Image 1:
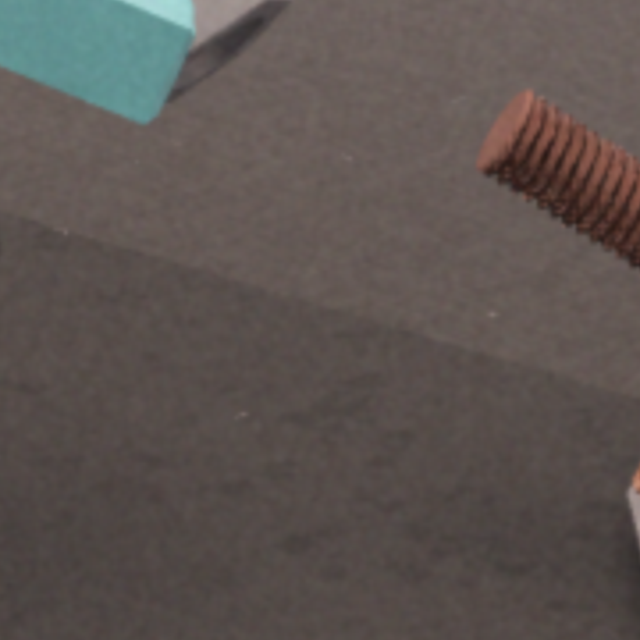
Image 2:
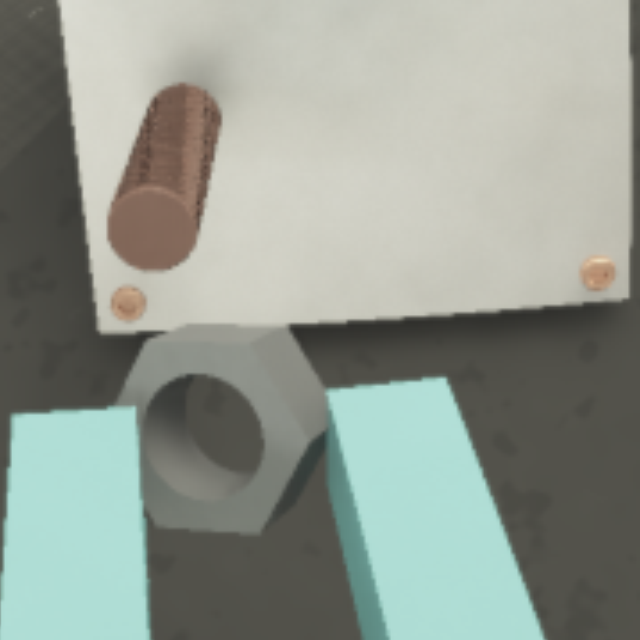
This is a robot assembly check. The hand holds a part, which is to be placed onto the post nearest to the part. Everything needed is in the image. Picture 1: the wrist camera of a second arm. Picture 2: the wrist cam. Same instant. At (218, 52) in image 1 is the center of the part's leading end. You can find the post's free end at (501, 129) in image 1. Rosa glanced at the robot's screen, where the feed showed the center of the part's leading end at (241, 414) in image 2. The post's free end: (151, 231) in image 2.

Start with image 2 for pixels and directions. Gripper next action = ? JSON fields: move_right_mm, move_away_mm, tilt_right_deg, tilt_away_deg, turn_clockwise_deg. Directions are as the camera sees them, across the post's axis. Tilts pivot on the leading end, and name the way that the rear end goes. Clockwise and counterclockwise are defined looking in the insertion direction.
{"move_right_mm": -14.0, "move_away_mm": -3.7, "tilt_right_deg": 22, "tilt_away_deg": 11, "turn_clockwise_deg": 0}
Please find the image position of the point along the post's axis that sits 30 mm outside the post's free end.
(120, 339)
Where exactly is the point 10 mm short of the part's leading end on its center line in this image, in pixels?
(203, 437)
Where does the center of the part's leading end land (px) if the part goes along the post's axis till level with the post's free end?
(256, 278)
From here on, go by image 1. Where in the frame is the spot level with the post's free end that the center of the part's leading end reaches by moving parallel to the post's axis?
(473, 210)
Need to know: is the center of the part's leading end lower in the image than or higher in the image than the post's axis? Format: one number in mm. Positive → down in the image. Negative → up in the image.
10
